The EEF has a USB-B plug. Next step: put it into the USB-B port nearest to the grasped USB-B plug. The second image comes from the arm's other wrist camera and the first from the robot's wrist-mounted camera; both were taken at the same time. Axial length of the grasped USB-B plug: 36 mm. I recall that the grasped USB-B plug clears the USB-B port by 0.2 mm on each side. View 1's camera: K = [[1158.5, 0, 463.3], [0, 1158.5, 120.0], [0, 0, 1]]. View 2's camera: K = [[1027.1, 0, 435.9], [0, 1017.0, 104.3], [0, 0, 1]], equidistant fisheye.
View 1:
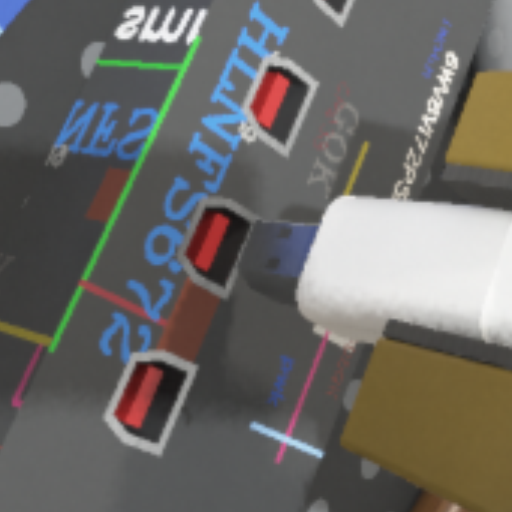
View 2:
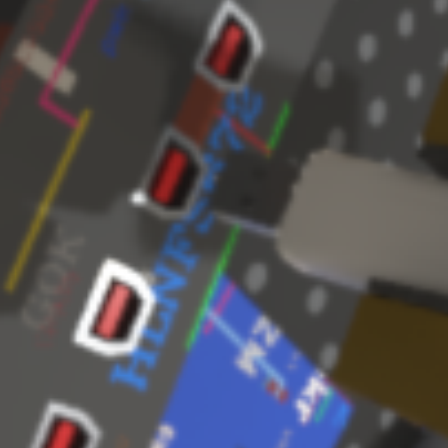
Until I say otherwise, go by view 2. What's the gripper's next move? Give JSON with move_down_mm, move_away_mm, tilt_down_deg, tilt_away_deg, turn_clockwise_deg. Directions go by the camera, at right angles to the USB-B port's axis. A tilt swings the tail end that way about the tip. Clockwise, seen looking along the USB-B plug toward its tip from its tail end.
{"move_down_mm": 0.4, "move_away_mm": -0.7, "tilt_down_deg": -3, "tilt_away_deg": -5, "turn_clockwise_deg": 0}
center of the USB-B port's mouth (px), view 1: (216, 242)
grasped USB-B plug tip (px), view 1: (267, 256)
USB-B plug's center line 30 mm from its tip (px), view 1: (478, 285)
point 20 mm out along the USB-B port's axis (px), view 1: (346, 269)
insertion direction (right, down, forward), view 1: [-0.80, -0.08, 0.59]
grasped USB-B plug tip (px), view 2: (231, 188)
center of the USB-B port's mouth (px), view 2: (174, 178)
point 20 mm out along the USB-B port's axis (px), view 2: (296, 206)
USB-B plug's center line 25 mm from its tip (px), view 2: (409, 239)
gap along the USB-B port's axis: 0.91 cm
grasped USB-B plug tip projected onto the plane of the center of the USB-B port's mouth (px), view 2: (179, 176)
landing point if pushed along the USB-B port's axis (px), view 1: (211, 245)
